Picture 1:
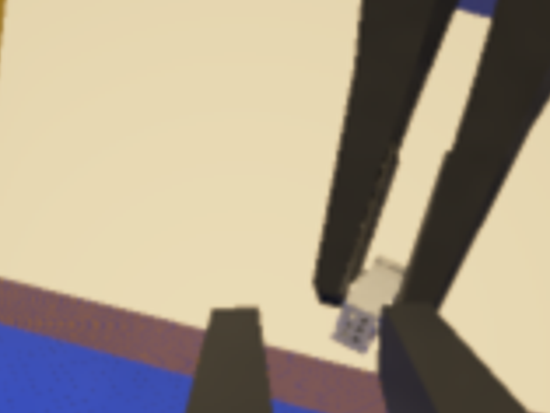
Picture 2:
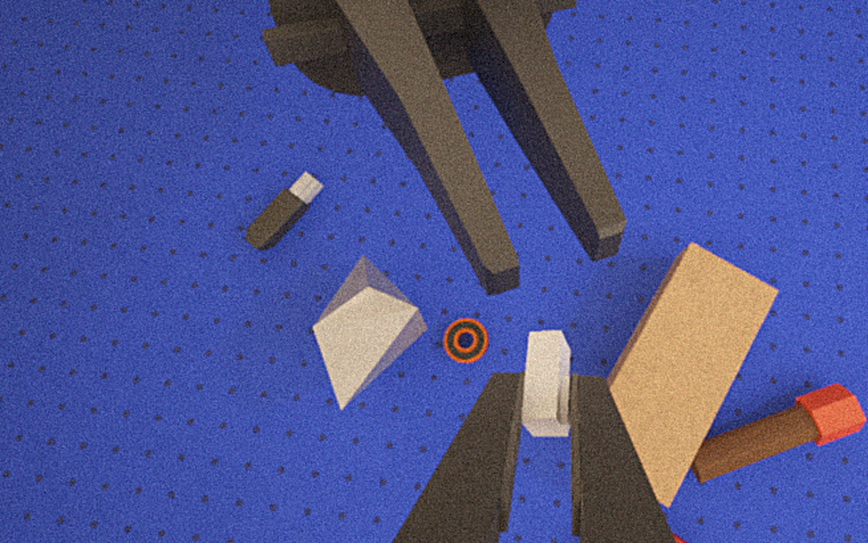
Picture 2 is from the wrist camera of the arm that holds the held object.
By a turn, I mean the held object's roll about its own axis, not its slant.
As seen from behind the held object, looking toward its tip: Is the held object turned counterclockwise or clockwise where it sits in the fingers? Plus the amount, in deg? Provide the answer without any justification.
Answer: Counterclockwise, 14 degrees
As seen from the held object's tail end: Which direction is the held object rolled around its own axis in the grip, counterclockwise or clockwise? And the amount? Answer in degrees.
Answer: Counterclockwise, 14 degrees
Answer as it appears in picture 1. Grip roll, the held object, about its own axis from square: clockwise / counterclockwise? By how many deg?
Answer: Clockwise, 14 degrees
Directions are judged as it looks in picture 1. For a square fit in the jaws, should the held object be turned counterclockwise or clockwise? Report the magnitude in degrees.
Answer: Counterclockwise, 14 degrees
